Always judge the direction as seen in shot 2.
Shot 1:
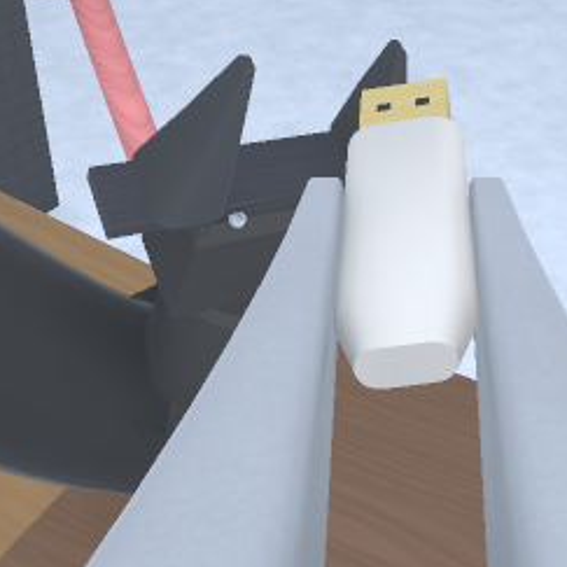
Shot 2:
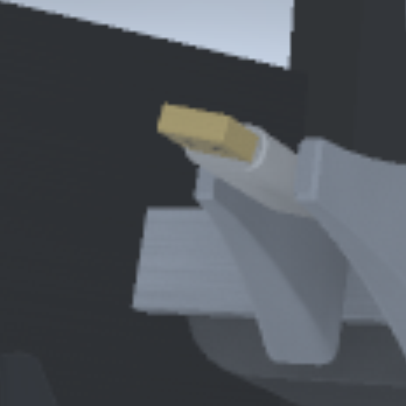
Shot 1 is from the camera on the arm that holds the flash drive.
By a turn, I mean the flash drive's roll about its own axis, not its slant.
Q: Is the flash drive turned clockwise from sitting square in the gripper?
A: yes
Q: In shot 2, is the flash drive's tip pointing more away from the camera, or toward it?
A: toward
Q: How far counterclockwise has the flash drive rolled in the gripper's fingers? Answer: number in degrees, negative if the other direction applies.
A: -10
